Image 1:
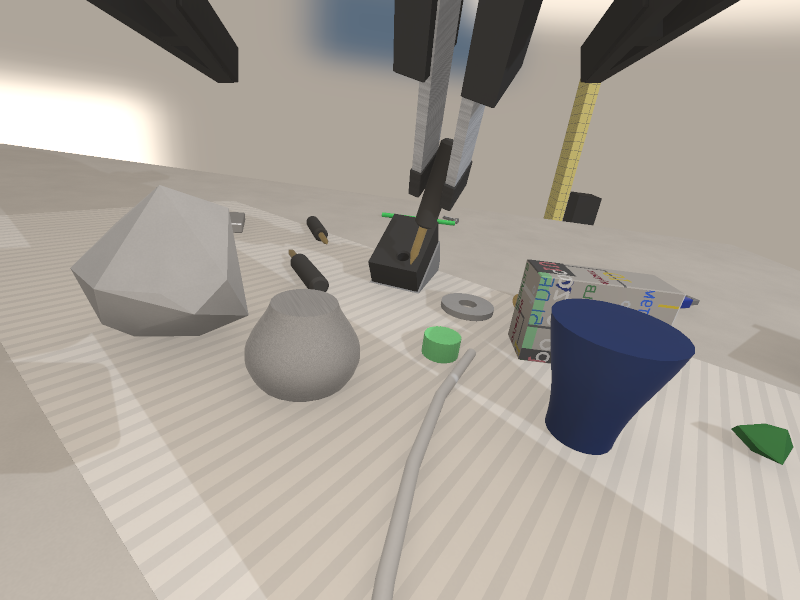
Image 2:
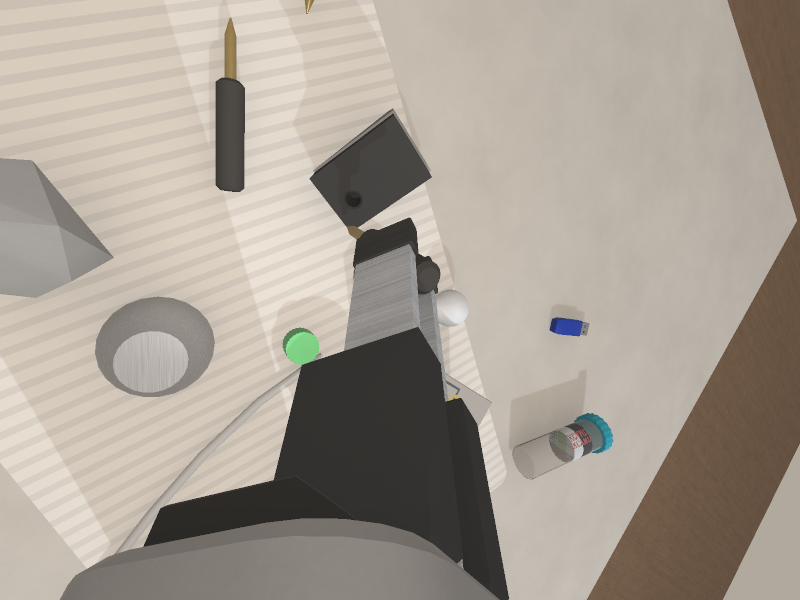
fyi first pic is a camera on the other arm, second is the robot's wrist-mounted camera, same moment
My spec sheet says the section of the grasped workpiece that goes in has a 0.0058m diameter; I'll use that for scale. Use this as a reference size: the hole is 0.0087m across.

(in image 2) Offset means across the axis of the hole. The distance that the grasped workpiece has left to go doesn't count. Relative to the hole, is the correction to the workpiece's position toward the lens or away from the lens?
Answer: Toward the lens
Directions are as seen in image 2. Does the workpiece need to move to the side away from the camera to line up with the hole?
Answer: No
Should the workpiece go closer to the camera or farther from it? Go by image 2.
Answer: Closer
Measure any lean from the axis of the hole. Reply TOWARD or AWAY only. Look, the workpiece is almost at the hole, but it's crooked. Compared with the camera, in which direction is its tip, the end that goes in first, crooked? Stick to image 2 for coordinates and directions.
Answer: AWAY
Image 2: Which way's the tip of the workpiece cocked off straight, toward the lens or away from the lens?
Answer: Away
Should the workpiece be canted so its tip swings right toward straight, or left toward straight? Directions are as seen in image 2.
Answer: Right
